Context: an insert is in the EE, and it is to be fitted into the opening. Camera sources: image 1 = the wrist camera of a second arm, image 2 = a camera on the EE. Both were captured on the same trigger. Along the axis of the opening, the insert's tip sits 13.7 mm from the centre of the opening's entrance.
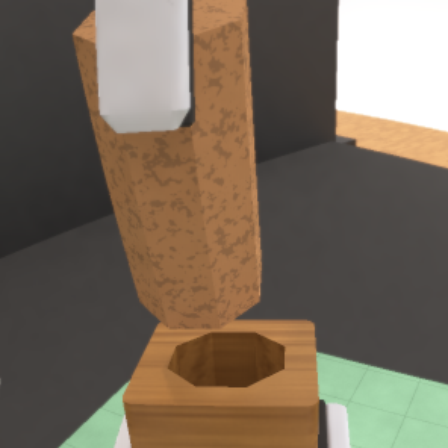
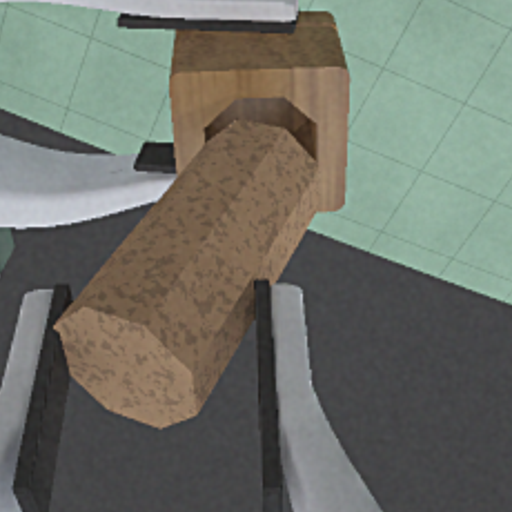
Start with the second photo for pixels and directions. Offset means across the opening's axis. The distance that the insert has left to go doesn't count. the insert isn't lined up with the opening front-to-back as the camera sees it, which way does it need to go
back, away from the camera
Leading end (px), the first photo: (201, 283)
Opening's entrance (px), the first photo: (227, 357)
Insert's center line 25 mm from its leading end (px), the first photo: (180, 153)
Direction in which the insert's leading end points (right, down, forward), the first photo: [0.00, 0.66, 0.75]
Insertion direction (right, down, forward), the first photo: [0.00, 0.91, 0.41]
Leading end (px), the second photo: (262, 175)
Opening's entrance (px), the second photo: (261, 146)
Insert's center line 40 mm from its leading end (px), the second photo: (142, 344)
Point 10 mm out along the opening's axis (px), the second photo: (263, 179)
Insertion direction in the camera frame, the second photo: [-0.02, -0.53, 0.84]
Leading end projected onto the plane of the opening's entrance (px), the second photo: (259, 129)
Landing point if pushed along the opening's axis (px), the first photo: (207, 357)
